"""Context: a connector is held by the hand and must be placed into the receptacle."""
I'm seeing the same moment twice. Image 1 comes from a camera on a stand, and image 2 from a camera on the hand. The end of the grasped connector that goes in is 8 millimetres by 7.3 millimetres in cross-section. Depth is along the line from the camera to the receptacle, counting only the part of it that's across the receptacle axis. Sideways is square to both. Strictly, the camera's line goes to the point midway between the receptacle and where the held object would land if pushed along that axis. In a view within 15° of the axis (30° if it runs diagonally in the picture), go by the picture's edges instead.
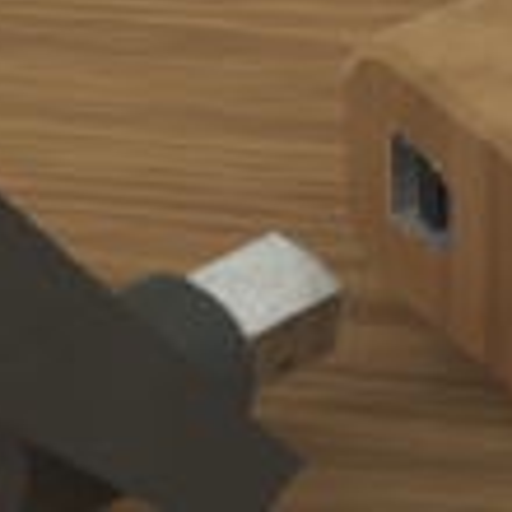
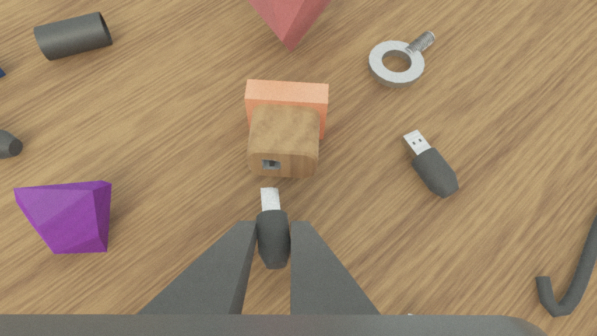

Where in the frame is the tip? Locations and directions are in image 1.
(306, 297)

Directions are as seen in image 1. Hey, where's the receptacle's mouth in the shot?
(420, 196)

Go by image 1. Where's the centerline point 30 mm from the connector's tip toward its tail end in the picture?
(22, 443)

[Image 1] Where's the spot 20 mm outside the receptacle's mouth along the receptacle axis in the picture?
(207, 292)

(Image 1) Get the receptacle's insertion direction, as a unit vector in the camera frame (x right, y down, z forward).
[0.81, -0.27, 0.52]

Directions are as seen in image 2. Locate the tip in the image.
(269, 191)

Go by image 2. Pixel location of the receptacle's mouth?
(271, 164)

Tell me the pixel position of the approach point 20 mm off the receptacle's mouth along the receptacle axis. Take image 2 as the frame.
(266, 207)

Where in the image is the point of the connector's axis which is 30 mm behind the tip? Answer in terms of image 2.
(275, 257)

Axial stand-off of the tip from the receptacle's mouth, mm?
10.9 mm

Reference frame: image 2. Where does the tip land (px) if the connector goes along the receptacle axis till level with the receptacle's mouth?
(271, 169)

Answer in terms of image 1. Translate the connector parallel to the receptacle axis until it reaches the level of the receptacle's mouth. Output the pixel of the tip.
(420, 245)

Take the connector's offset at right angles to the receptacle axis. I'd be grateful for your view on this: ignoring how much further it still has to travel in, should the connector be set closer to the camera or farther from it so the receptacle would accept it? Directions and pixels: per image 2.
closer

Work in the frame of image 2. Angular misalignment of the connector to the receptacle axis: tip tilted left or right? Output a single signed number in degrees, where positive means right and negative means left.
-10

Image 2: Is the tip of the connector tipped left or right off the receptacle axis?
Left

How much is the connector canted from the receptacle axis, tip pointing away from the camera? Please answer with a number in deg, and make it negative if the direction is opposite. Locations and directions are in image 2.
8

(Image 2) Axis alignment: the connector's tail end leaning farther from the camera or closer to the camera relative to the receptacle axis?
Closer

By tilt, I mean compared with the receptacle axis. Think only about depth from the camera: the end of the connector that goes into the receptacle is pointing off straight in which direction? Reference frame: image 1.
Away from the camera

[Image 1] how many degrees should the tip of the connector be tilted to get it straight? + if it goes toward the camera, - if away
+12°
